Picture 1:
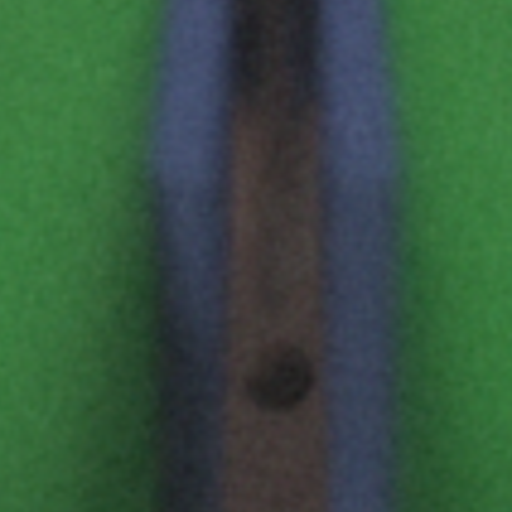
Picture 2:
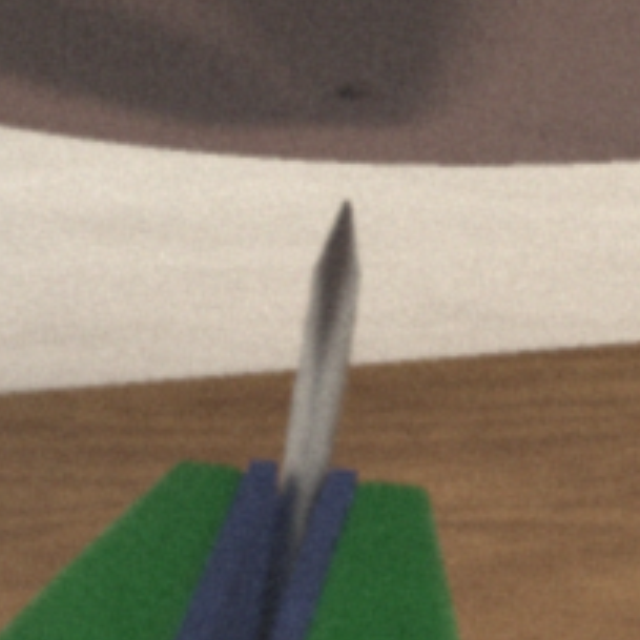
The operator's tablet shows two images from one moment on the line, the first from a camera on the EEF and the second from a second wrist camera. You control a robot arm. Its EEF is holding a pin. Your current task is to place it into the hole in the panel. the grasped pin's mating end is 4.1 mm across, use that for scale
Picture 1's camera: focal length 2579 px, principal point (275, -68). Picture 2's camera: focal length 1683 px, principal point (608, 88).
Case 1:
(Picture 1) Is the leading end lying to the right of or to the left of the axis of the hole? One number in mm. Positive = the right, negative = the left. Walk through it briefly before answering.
Leading end at (275, 310), hole at (279, 377)
Gap along the axis ≈ 9.1 mm
Pushed straight in, it lands at (292, 376)
Its miss has a component of 12.1 px to the right
Scale that way ≈ 16.58 px/mm
Offset = 12.1 / 16.58 = 0.7 mm
Answer: +0.7

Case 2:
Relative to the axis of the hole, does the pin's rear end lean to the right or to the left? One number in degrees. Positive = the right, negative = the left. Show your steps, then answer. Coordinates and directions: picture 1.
Leading end at (275, 310)
30 mm back along its center line: (275, 34)
If it were straight, that would be at (206, 37)
The difference has a component of 67.7 px to the right
At about 20.92 px/mm, that's 67.7 / 20.92 = 3.2 mm
Its rear end leans asin(3.2 / 30) = 6° that way, so its leading end points to the left
Answer: +6
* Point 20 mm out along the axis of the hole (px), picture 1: (239, 223)
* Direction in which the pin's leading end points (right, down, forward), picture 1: [0.00, 0.56, 0.83]
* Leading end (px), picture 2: (347, 200)
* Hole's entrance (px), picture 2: (359, 93)
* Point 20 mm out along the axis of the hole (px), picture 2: (352, 331)
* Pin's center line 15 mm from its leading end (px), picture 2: (321, 382)
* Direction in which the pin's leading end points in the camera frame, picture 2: [0.10, -0.97, 0.23]
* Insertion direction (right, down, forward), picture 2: [-0.01, -0.97, 0.24]
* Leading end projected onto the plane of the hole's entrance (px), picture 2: (350, 93)
